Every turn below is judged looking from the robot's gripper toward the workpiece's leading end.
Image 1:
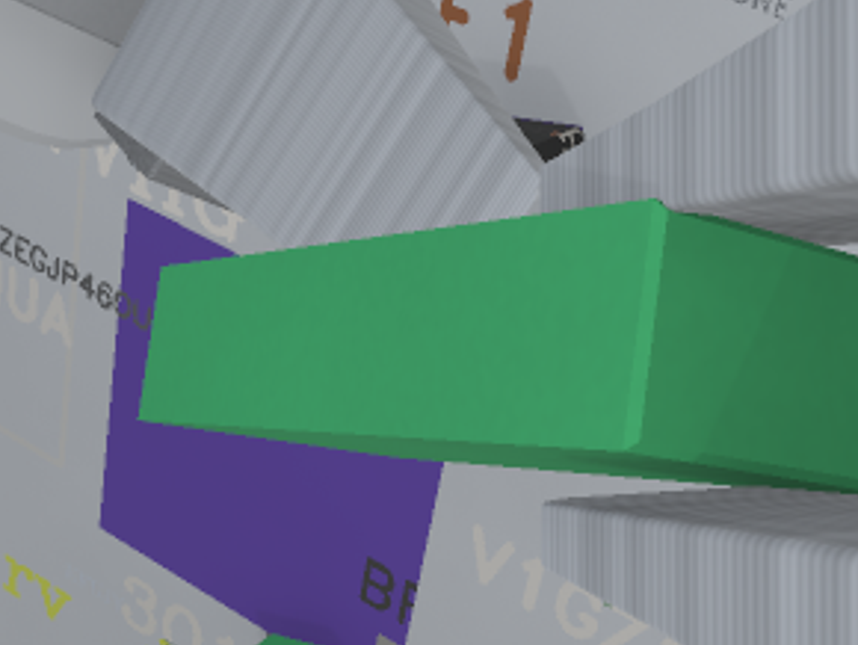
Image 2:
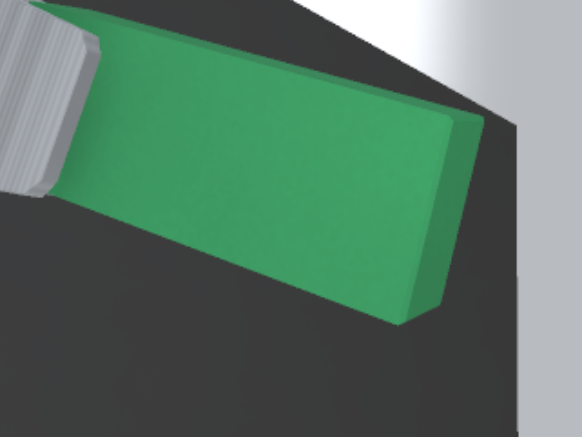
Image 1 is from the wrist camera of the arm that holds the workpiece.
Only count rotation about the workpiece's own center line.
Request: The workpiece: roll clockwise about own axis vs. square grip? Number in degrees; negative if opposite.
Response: 9

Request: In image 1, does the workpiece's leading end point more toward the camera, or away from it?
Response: away
